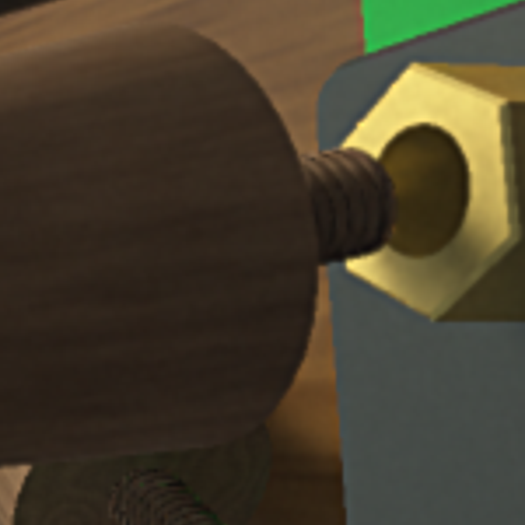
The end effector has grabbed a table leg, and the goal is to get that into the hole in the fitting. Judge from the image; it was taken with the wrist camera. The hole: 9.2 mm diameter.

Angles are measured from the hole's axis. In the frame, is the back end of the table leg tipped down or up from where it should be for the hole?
down

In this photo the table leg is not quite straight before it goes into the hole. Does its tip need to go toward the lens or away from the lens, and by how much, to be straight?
Toward the lens, 3°

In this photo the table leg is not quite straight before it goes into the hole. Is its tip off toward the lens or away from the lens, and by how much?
Away from the lens, 3°

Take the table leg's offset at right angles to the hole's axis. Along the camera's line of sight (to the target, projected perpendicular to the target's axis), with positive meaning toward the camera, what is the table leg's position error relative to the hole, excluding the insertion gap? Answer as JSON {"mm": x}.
{"mm": -3.0}

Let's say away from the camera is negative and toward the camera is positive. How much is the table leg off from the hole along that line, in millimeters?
-3.0 mm

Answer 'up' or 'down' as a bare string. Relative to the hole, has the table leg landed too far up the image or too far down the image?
down

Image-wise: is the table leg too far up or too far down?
Too far down

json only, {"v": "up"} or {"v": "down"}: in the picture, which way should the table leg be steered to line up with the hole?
{"v": "up"}
